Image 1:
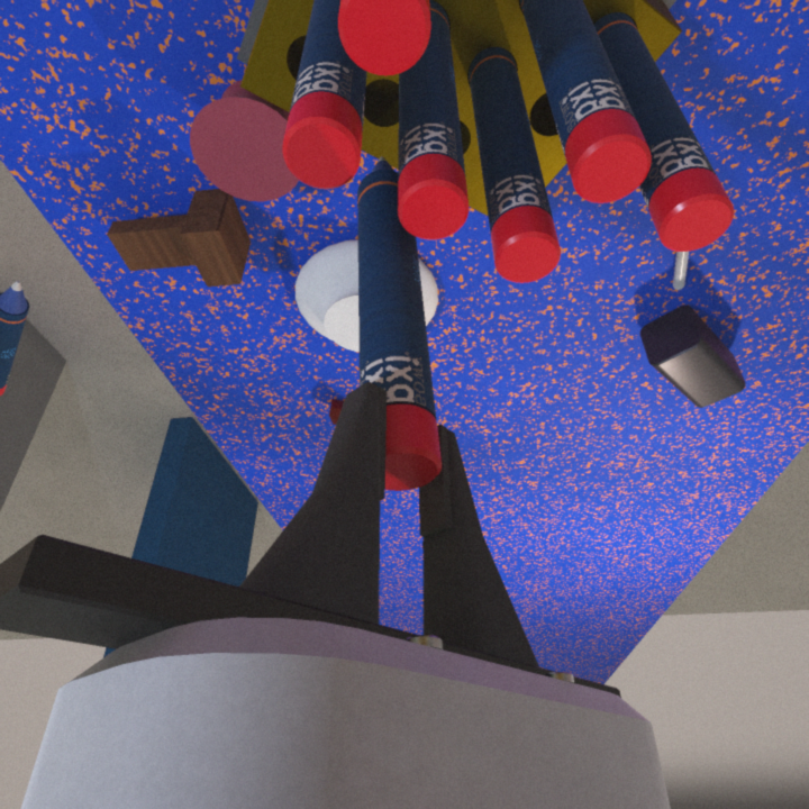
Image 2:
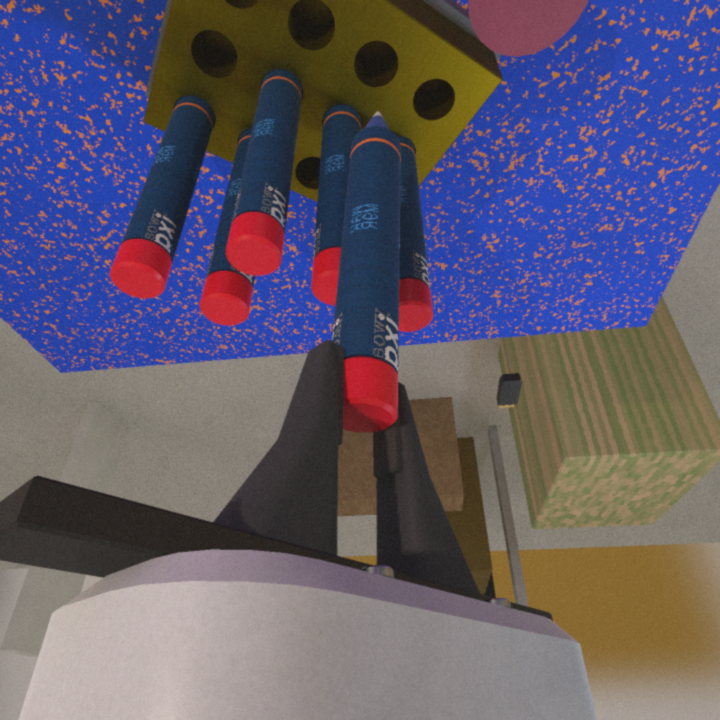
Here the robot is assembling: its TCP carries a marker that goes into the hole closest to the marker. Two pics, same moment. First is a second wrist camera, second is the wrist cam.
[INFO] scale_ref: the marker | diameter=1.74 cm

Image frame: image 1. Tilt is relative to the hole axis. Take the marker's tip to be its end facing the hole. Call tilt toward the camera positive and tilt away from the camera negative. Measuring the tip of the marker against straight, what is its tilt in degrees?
-3°
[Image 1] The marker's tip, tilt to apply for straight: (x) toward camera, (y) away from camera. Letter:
x
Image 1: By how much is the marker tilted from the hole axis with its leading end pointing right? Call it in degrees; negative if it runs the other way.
-3
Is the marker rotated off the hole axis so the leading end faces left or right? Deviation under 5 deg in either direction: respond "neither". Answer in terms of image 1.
neither
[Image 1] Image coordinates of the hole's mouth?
(383, 103)
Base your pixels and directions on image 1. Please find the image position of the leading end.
(382, 159)
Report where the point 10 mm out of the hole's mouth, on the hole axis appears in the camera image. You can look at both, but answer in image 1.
(383, 117)
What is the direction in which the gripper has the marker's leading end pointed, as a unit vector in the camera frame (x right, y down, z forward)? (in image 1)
[-0.06, -0.79, 0.61]
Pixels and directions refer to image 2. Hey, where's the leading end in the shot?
(378, 113)
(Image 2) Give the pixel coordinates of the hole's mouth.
(376, 64)
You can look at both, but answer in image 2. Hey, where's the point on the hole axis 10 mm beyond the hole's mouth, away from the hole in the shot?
(376, 76)
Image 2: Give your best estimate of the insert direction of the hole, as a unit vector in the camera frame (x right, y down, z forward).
[0.00, -0.81, 0.58]
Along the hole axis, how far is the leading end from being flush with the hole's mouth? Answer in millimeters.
38 mm
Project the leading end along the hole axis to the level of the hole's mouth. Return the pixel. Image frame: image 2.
(375, 64)
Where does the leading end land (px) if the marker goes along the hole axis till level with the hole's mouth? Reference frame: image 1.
(384, 103)
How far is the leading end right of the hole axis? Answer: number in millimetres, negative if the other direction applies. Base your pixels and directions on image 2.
0
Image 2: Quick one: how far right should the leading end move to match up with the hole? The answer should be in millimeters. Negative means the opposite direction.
0
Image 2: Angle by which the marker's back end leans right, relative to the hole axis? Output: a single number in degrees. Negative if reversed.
-3
